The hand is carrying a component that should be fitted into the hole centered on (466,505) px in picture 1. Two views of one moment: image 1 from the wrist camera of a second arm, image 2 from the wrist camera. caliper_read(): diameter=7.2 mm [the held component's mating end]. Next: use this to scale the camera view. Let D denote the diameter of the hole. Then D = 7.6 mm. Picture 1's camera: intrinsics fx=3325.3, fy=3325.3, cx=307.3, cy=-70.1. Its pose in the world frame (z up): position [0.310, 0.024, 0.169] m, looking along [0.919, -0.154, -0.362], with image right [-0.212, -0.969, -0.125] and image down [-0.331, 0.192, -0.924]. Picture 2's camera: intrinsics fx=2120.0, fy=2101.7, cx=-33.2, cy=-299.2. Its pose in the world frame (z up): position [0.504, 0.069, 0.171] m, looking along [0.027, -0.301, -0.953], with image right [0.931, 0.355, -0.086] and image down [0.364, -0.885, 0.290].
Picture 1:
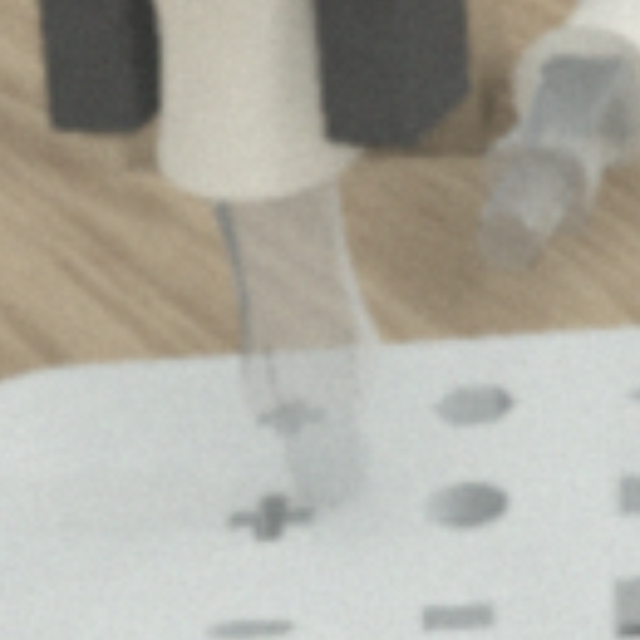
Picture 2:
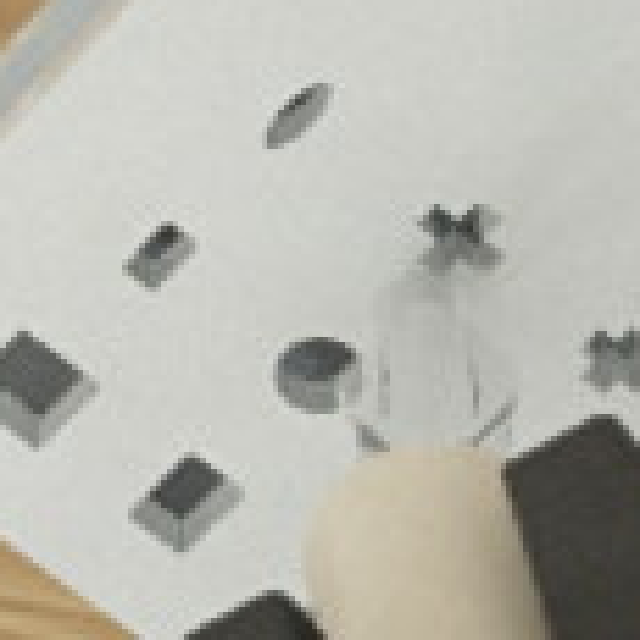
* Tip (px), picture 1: [333, 483]
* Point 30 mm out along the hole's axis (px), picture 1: [427, 197]
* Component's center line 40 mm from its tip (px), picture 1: [257, 96]
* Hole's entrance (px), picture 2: [319, 375]
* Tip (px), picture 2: [421, 309]
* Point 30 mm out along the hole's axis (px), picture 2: [350, 627]
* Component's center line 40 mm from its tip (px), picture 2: [449, 609]
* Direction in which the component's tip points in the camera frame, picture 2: [0.16, -0.20, 0.97]
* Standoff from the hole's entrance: 2.7 mm
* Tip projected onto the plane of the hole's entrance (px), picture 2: [417, 291]
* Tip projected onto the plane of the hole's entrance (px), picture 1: [337, 509]
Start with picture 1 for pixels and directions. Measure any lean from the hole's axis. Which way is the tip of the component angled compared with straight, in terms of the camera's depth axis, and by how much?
Away from the camera, 7°
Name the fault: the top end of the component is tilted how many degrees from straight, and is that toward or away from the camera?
7 degrees toward the camera
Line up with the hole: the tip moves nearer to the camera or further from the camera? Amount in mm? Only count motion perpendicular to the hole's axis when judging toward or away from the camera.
Nearer, 2.1 mm
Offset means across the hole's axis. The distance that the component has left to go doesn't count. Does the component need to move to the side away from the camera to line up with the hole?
No
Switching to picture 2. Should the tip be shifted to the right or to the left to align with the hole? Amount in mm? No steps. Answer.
Left, 9.1 mm
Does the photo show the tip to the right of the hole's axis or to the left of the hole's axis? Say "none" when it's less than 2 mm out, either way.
Right
